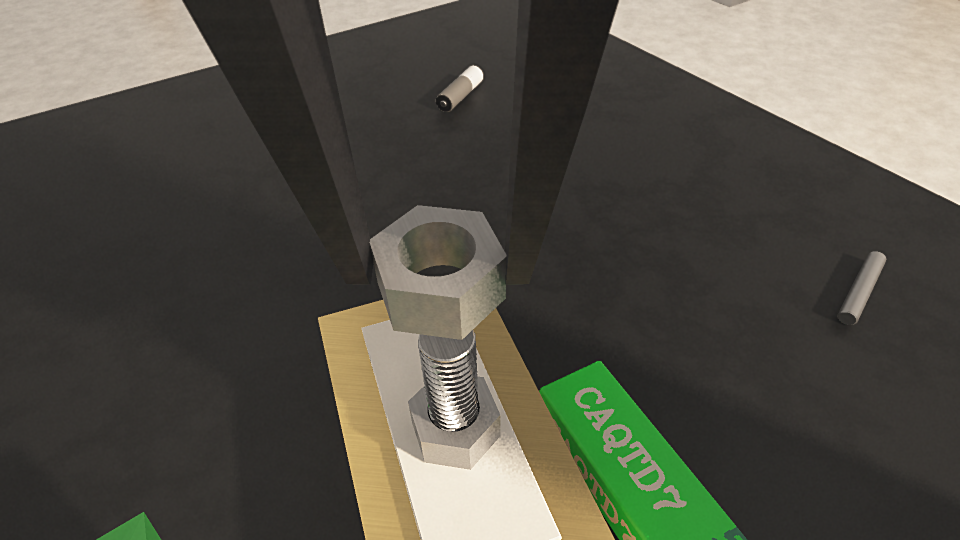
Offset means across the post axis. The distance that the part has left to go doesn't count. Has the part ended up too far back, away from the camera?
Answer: No
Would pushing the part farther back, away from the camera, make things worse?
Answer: No
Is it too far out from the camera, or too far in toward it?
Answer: Too far in toward the camera, 8.5 mm.
